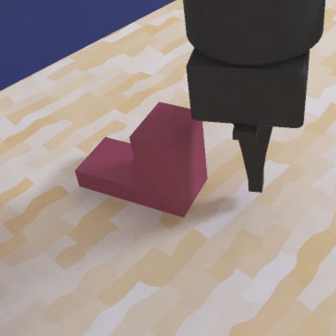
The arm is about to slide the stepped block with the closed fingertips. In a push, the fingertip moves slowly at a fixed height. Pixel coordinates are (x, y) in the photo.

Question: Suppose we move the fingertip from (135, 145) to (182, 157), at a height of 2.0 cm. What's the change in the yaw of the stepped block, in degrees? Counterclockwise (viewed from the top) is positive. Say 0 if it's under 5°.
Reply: -23
